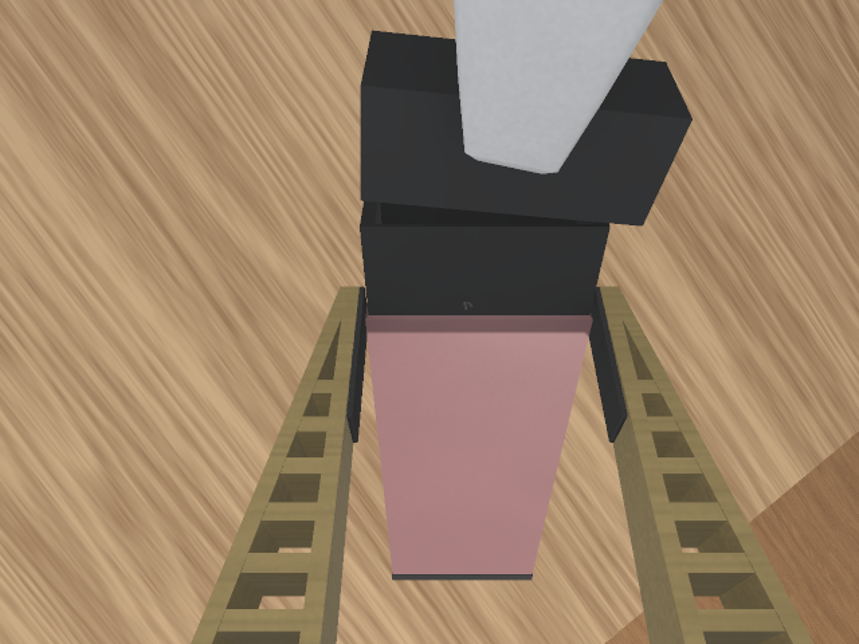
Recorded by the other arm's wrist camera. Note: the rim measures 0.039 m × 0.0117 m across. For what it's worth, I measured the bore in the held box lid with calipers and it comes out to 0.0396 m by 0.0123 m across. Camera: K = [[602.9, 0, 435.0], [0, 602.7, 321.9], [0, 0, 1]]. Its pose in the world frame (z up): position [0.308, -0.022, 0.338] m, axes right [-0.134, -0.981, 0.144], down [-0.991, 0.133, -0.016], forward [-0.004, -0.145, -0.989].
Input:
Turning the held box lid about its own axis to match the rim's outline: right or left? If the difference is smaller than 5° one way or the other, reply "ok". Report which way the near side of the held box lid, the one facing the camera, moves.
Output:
ok

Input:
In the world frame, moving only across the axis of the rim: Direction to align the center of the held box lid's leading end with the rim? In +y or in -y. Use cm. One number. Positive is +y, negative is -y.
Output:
0.25

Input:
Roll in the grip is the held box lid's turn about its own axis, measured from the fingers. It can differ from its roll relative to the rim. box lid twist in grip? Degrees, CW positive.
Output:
-10°

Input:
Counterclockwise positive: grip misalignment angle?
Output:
+10°

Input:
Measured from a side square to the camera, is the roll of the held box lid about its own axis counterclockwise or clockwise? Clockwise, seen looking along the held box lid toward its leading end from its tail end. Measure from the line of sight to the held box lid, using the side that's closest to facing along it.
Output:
Counterclockwise

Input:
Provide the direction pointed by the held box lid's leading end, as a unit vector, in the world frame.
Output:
[-0.63, 0.07, -0.78]

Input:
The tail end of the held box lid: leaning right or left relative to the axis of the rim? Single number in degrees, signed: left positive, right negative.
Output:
-6

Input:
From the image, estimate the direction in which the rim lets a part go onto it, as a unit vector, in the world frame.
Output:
[-0.73, 0.00, -0.68]

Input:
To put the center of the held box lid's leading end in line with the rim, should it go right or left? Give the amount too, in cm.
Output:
Left, 0.26 cm

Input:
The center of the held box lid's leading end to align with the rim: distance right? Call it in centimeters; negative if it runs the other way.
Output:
-0.26

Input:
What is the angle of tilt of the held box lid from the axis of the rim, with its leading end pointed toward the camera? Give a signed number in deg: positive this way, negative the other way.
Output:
-7

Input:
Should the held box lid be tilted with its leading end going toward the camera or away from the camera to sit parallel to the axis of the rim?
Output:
Toward

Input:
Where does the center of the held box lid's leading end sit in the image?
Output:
(500, 183)

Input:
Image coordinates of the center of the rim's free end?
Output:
(482, 206)

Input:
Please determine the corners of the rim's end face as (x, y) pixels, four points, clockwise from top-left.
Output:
(365, 188), (595, 188), (610, 226), (359, 226)

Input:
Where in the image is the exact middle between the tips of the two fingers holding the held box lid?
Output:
(516, 129)

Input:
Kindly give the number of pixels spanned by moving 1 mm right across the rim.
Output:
6.2

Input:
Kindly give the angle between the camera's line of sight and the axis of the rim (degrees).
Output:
58°

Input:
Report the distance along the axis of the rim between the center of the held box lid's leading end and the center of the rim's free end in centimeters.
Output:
0.43 cm

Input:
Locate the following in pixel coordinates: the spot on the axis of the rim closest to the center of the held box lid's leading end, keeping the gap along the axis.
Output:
(484, 183)

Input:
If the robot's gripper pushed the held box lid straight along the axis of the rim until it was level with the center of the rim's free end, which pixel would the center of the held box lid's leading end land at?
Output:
(498, 207)

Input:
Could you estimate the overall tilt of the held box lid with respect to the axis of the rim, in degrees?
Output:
9°
